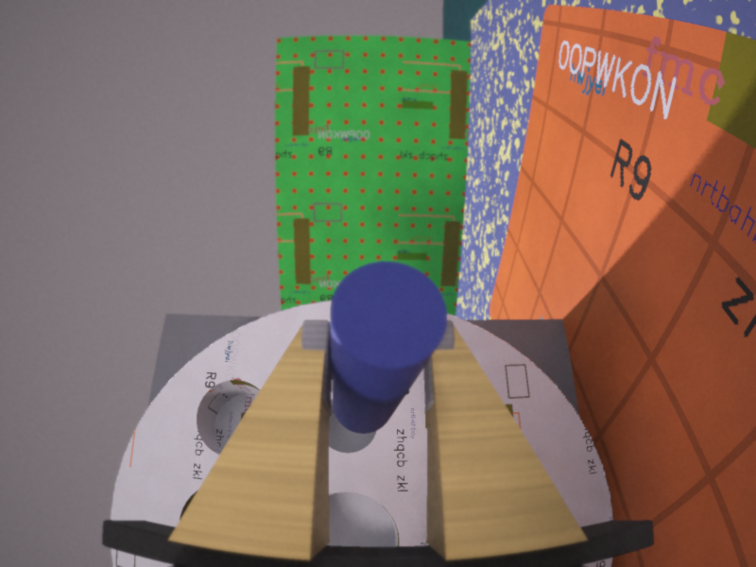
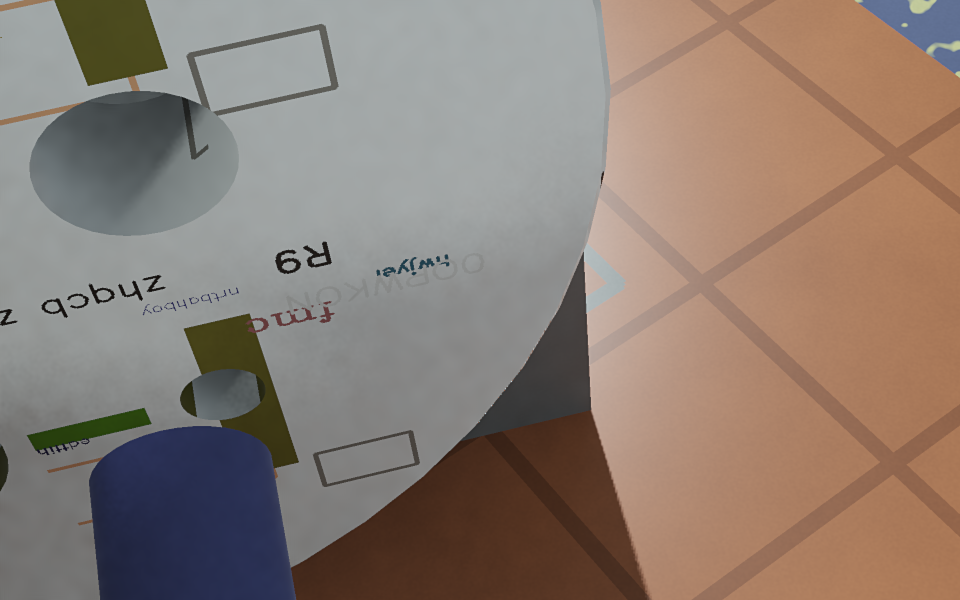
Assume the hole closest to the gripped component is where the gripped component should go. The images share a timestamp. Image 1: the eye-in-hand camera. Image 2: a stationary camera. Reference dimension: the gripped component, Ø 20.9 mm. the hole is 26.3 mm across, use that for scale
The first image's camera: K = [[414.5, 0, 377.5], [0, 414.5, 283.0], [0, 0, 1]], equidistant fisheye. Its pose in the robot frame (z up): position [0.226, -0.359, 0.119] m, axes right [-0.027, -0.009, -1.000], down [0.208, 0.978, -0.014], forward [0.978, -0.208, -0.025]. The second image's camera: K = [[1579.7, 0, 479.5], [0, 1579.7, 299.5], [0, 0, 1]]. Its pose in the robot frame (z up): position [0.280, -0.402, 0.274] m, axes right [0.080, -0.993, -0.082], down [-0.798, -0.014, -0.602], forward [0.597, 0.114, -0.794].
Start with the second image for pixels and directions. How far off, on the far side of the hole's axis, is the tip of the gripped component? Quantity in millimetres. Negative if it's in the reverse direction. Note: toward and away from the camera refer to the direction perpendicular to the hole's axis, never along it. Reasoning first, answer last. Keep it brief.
Tip at (181,474), hole at (136,166)
Gap along the axis ≈ 42.8 mm
Pushed straight in, it lands at (146,203)
Its miss has a component of 37.5 px to the far side
Scale that way ≈ 5.34 px/mm
Offset = 37.5 / 5.34 = 7.0 mm
Answer: 7.0
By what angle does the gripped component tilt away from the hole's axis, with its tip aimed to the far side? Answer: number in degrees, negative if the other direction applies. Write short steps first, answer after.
If it were straight, the gripped component would be seen about 57° from end-on
It's seen about 61° from end-on
Its tail end leans 61 - 57 = 4° to the far side, so its tip points to the near side
Answer: -4
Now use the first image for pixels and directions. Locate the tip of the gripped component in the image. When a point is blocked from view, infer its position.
(363,404)
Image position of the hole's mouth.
(347,423)
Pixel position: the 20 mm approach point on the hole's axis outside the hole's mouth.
(345,415)
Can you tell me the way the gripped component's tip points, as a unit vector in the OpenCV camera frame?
[-0.09, 0.48, 0.87]
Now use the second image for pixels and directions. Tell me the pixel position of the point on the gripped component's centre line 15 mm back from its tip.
(197,592)
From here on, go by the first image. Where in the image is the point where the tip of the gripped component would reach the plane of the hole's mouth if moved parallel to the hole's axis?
(363,425)
